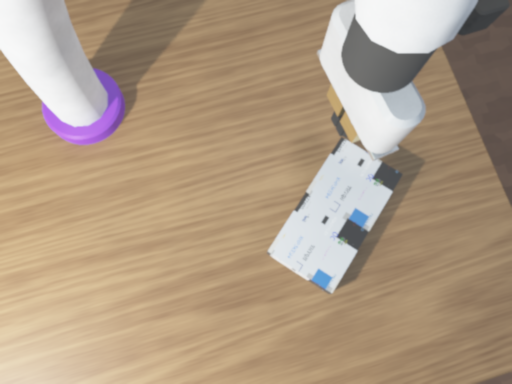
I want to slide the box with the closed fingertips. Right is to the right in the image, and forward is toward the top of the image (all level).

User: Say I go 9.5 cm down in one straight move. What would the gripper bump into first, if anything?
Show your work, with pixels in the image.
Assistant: Path of the gripper's tip: (343, 124) to (325, 155)
Height above the table: 10.8 cm to 1.3 cm
After 8.6 cm, a finger hits the box at (333, 151).
Answer: The box
